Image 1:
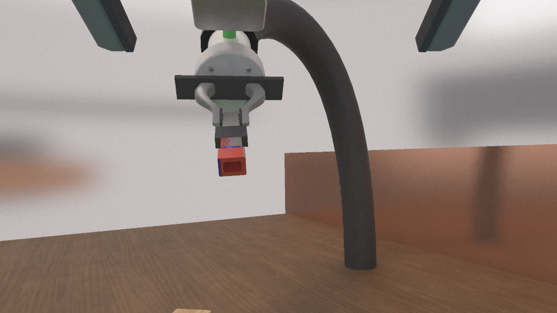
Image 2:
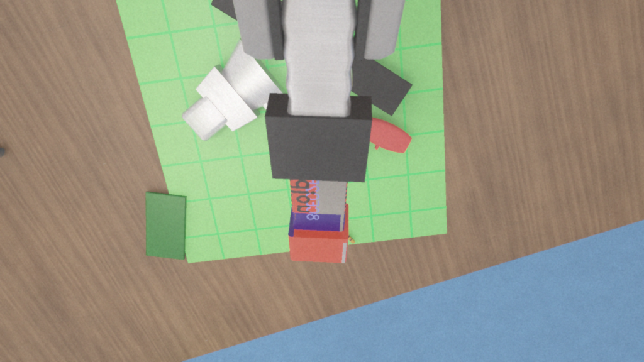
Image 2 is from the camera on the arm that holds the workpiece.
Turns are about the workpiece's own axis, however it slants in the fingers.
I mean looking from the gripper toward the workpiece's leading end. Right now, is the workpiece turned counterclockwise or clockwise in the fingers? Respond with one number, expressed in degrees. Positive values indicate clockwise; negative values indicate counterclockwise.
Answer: 3
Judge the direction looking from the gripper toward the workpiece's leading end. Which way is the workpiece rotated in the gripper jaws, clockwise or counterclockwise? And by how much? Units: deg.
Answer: Clockwise, 3 degrees
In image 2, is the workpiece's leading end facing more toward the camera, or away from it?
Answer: Away
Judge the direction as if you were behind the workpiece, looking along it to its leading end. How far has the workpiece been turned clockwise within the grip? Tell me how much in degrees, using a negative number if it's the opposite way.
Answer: 3
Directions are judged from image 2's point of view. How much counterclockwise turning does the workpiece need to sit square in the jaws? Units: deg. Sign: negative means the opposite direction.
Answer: 3
